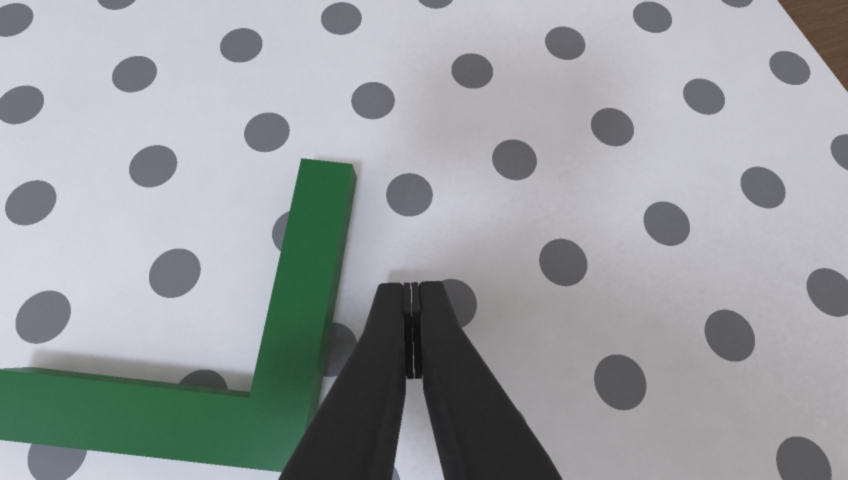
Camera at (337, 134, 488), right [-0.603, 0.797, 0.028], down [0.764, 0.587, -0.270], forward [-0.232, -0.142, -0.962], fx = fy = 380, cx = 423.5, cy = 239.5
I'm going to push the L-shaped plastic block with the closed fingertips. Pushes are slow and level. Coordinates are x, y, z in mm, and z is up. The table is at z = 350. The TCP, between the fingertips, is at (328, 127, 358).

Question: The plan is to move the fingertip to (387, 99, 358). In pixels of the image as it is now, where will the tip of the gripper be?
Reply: (224, 409)

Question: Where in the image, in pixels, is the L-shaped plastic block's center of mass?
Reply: (229, 347)

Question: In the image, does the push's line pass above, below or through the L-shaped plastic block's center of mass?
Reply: Below it

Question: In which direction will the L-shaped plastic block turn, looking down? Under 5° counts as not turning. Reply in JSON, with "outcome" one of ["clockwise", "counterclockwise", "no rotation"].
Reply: {"outcome": "clockwise"}
